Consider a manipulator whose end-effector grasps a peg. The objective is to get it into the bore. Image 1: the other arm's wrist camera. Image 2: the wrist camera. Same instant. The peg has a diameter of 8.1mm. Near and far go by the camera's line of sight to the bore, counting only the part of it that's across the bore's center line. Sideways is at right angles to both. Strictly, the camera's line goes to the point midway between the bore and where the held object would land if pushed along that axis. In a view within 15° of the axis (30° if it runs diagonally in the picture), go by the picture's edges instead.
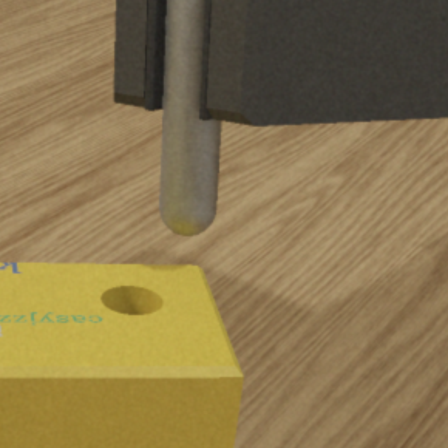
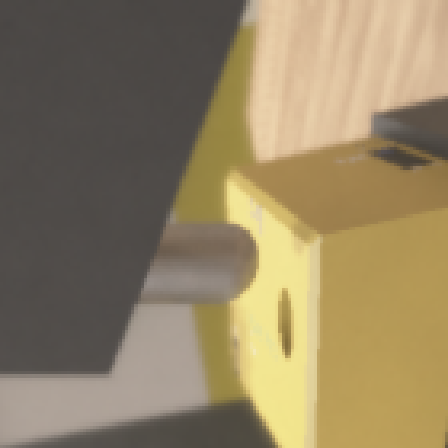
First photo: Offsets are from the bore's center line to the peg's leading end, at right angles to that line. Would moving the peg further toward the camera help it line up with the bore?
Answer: Yes
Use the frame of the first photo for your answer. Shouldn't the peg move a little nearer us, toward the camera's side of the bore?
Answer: Yes
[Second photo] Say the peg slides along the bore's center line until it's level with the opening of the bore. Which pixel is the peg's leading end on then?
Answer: (303, 253)
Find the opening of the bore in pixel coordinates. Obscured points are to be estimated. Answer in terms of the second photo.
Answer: (285, 324)
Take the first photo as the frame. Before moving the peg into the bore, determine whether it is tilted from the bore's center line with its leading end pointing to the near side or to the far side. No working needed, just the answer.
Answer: Near side
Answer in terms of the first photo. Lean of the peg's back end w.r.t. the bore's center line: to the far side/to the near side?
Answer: Far side
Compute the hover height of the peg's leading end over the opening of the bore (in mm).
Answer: 5.3
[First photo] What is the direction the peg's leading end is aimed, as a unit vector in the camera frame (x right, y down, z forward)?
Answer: [-0.05, 0.93, 0.37]
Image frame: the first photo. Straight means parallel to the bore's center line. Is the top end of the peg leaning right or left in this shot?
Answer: Left.
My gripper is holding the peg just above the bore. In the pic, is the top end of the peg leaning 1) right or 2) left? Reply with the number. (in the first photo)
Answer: 2
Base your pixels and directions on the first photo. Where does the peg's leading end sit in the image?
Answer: (186, 235)
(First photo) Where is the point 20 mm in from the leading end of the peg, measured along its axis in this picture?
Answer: (193, 90)
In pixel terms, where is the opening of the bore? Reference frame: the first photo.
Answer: (132, 300)
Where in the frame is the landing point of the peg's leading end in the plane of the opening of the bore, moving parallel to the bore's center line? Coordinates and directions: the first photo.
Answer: (183, 268)
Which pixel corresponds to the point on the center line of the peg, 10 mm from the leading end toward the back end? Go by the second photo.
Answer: (172, 263)
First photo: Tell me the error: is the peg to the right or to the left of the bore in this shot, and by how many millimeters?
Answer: To the right, 6.7 millimeters
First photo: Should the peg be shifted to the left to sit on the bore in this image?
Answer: Yes
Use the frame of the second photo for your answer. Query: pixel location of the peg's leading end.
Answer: (257, 263)
